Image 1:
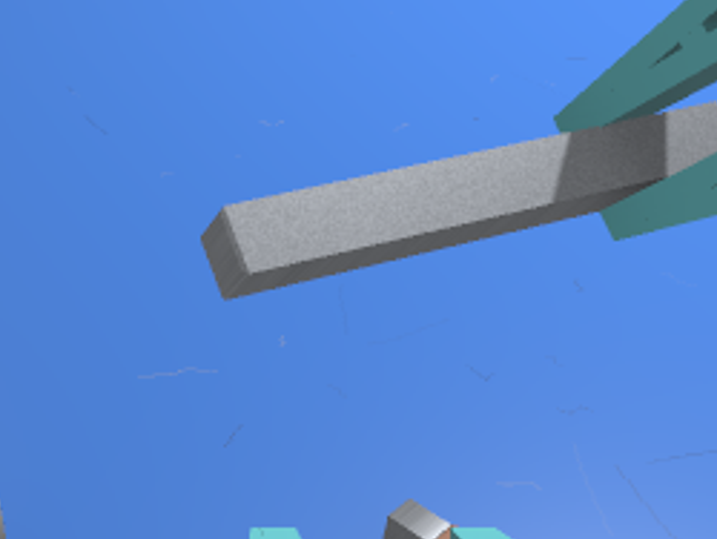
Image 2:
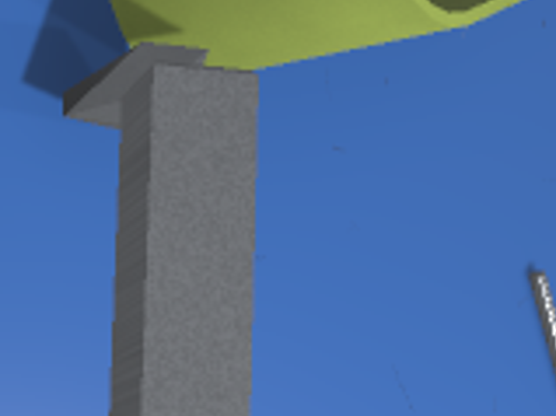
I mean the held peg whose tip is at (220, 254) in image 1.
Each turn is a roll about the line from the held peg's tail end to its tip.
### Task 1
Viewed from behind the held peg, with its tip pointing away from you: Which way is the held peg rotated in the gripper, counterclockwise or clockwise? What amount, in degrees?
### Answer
clockwise, 5°
